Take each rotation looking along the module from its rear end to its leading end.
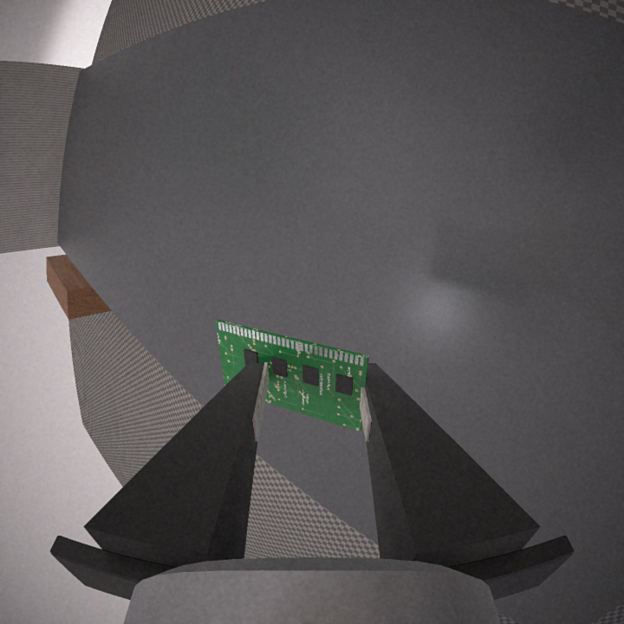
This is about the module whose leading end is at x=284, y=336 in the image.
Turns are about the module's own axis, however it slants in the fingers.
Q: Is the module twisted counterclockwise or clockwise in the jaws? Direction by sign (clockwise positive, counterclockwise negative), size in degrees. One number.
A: -26
